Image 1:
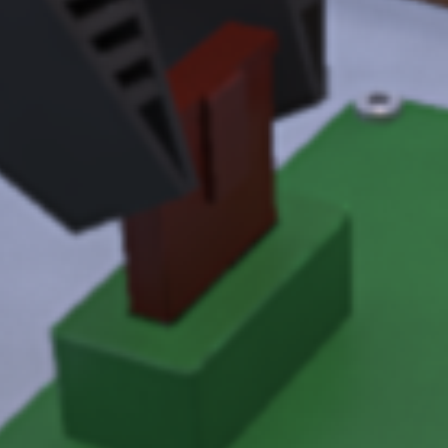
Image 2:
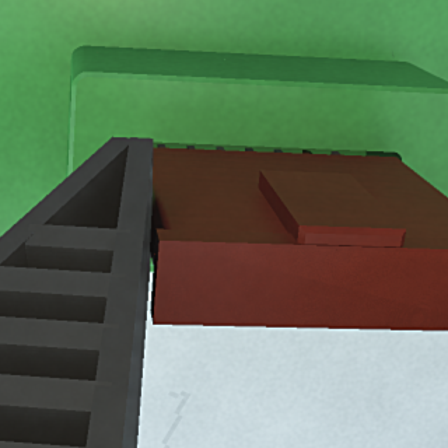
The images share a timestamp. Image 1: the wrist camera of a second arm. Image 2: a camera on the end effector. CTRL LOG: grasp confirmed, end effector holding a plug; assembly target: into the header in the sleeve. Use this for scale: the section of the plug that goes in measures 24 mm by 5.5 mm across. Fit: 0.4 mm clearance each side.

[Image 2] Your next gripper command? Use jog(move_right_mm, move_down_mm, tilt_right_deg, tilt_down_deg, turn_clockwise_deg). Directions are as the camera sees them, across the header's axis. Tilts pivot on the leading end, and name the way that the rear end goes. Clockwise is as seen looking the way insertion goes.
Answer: jog(0.0, 0.0, 0, 0, 0)

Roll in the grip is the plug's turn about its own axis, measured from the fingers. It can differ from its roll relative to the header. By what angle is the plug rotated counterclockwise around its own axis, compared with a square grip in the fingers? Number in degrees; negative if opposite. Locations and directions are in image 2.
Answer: -1
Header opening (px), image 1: x=205, y=265
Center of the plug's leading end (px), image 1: x=205, y=264
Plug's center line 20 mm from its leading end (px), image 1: x=193, y=101
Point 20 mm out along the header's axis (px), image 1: x=193, y=103
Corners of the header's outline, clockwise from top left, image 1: x=122, y=314, x=236, y=207, x=283, y=219, x=171, y=329
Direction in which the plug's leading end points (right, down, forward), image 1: [0.04, 0.77, 0.63]
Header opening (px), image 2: x=268, y=179
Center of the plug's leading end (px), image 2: x=268, y=179
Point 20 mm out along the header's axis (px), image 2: x=332, y=270
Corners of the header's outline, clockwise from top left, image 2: x=137, y=141, x=403, y=152, x=393, y=215, x=132, y=206
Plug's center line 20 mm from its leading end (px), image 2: x=333, y=270
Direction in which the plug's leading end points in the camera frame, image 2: [-0.07, -0.28, 0.96]
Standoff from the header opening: 0.2 mm
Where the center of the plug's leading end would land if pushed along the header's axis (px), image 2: x=268, y=179
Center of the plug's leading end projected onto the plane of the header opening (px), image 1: x=205, y=265

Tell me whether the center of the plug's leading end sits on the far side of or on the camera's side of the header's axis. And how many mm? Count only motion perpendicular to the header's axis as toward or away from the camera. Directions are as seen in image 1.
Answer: 0.0 mm

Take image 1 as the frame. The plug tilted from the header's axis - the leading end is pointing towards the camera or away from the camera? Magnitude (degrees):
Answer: 0°
